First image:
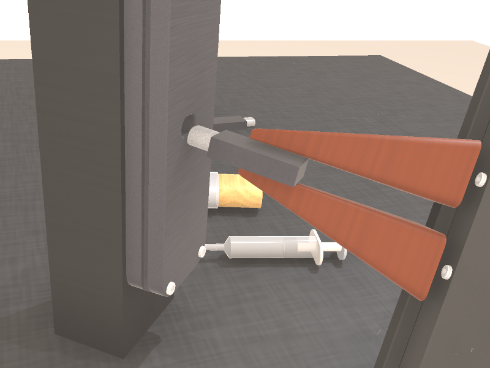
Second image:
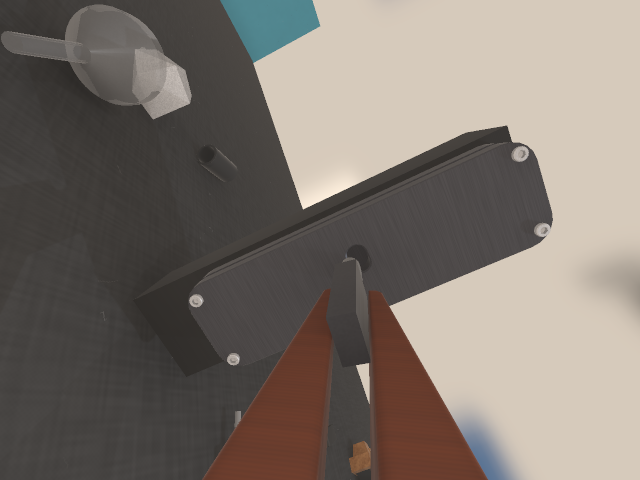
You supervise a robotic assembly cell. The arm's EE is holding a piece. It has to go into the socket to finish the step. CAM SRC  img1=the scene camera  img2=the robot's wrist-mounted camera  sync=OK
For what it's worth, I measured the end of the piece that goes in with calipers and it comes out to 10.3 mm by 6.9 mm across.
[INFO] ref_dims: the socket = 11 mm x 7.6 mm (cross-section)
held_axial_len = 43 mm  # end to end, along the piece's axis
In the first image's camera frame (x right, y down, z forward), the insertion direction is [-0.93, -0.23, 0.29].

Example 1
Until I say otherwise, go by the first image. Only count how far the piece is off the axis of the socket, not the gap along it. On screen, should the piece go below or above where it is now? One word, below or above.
above
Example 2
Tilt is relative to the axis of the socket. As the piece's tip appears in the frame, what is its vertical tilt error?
Tip tilted up
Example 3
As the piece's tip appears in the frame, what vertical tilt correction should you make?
Tip tilted down
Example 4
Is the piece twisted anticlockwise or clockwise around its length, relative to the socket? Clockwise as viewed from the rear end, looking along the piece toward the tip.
Clockwise
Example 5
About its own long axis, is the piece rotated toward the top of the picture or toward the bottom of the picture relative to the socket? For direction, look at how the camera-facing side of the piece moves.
Up
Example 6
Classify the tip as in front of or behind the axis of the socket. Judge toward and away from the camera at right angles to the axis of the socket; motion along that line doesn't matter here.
Behind
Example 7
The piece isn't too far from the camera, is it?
Yes, it is.
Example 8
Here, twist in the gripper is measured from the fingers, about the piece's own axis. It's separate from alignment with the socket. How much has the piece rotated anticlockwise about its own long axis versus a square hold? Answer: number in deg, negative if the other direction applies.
17
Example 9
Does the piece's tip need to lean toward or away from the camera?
It needs to lean away from the camera.
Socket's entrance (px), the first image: (188, 125)
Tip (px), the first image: (193, 134)
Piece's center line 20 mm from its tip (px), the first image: (242, 151)
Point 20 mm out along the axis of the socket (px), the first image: (239, 137)
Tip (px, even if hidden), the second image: (351, 269)
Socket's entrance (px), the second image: (358, 259)
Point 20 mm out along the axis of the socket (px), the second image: (365, 280)
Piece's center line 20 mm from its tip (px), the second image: (350, 295)
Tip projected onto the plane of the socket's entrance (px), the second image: (351, 268)
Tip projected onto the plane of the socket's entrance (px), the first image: (191, 134)
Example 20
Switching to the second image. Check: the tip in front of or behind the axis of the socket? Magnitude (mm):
3 mm behind
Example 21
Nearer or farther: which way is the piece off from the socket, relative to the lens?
Farther
